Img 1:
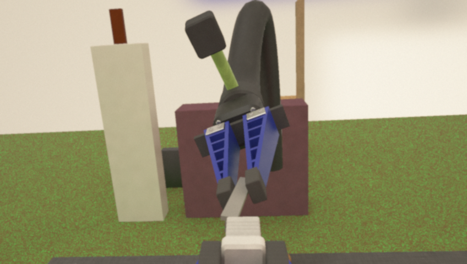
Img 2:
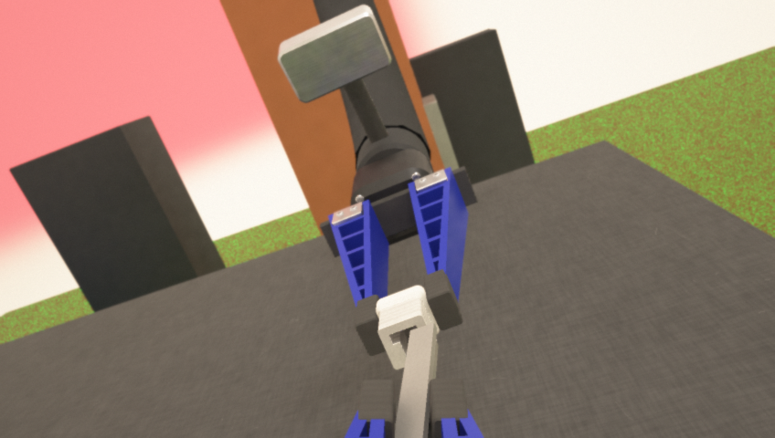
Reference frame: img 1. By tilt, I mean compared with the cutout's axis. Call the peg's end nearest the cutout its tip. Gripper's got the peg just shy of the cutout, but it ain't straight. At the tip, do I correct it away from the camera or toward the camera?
Away
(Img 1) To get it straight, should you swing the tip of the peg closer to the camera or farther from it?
farther
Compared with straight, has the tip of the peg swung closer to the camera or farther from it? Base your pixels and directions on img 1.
closer
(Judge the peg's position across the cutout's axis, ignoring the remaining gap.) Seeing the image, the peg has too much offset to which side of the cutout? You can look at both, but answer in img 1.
The left
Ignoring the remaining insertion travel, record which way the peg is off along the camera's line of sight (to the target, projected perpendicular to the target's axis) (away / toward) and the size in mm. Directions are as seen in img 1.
Toward, 1.0 mm
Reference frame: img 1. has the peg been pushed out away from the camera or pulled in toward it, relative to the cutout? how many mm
pulled in toward the camera, 1.0 mm
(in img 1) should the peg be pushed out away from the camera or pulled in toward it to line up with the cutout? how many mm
pushed out away from the camera, 1.0 mm
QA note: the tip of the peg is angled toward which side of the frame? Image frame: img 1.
Left
